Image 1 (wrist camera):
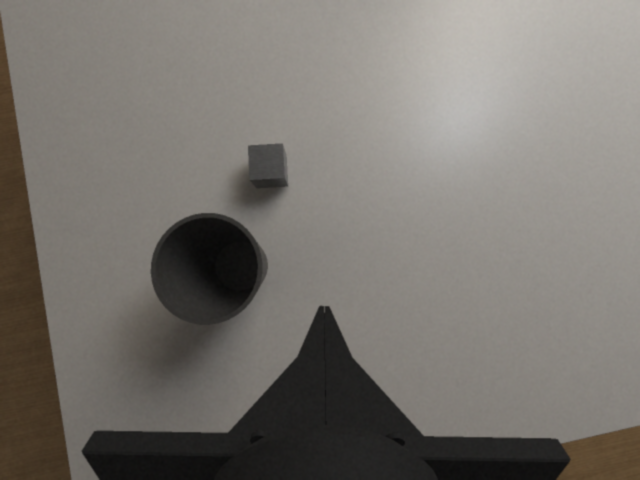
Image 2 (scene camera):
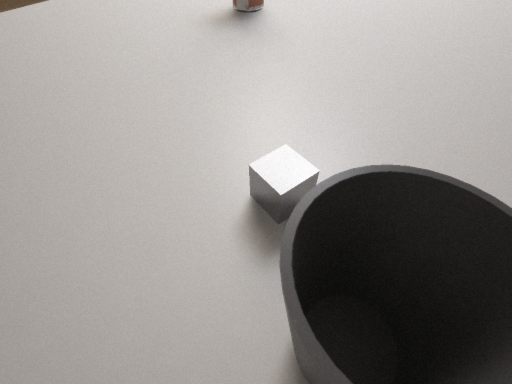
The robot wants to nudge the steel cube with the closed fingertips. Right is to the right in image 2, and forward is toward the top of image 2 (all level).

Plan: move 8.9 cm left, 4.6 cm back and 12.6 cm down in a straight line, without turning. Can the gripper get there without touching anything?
No
